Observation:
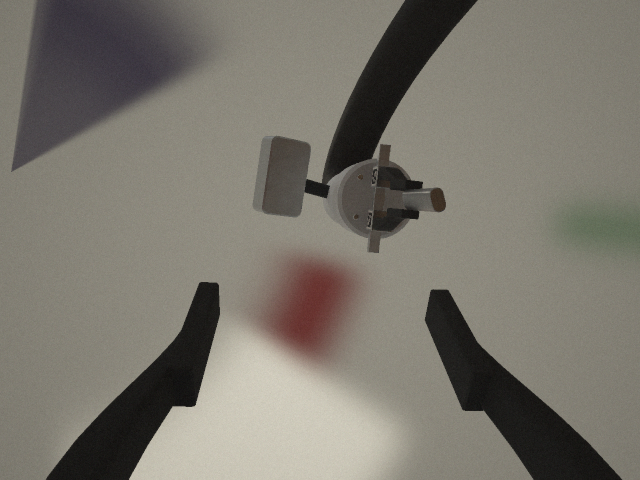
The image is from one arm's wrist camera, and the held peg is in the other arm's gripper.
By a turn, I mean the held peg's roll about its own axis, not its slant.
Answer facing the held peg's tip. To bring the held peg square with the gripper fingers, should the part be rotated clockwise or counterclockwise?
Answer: clockwise
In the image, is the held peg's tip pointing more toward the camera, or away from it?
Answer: toward
